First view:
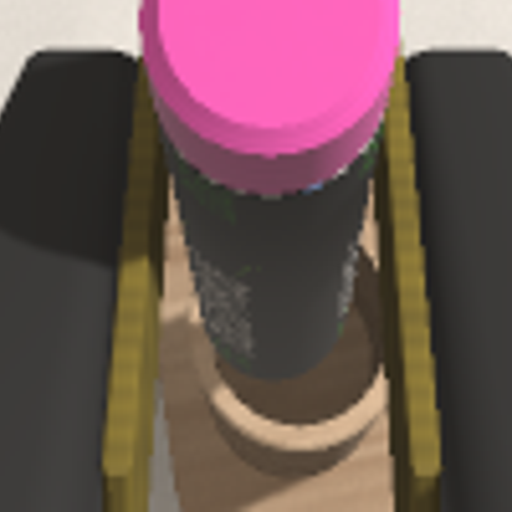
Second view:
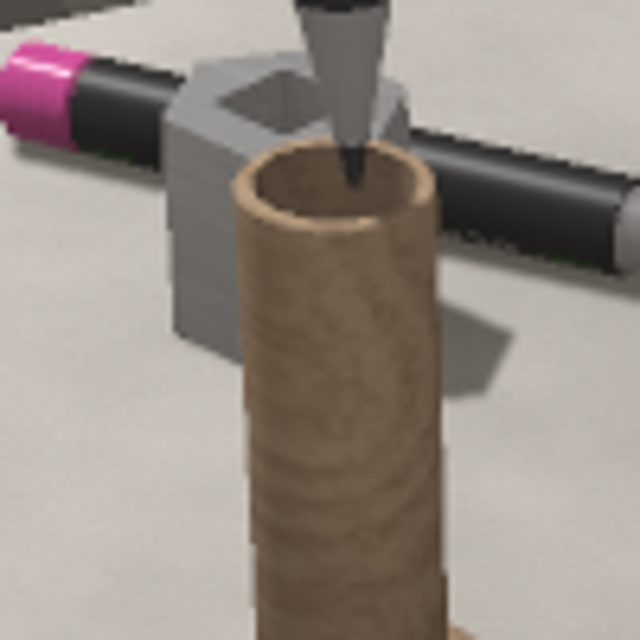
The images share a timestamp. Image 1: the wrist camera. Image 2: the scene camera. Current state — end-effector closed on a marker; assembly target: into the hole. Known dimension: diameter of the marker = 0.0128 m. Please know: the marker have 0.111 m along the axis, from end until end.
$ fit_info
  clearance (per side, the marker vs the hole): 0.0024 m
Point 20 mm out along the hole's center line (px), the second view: x=328, y=5
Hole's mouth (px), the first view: x=299, y=319

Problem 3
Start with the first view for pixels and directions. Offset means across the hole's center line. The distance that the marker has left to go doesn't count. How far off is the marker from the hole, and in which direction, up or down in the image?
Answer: 1.2 mm down
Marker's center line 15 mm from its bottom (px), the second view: x=346, y=56
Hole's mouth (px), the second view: x=335, y=181
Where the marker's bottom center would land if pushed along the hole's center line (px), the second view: x=355, y=188

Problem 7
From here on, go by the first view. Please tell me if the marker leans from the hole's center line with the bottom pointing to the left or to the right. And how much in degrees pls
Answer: 0°

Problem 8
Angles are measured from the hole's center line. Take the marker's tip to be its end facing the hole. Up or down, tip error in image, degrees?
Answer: Down 2°

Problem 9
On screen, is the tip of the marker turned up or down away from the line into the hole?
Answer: down
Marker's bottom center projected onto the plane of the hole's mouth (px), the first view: x=274, y=333
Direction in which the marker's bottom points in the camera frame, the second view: [-0.01, 0.75, 0.66]
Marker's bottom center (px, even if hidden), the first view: x=274, y=333
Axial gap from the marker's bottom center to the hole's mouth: 0.2 mm
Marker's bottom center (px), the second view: x=355, y=187
